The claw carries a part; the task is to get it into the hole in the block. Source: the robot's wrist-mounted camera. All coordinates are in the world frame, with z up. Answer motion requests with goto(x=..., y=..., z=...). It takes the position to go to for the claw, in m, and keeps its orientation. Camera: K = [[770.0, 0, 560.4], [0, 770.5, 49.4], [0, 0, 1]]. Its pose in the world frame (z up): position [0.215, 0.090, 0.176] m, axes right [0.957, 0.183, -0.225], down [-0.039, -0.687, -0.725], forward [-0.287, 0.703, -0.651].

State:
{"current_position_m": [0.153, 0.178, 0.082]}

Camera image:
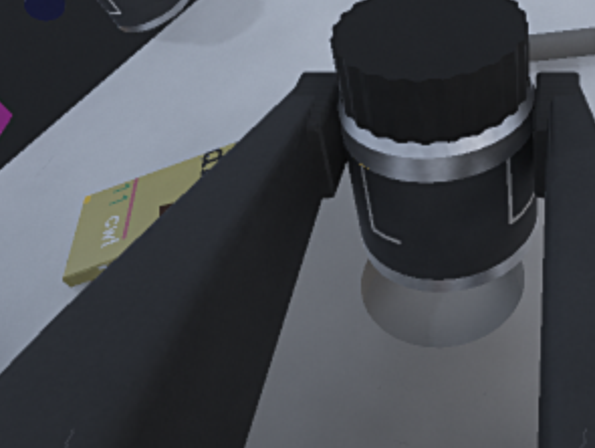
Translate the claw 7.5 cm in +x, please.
goto(x=0.228, y=0.178, z=0.082)

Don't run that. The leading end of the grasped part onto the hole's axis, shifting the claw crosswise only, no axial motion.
goto(x=0.149, y=0.183, z=0.082)
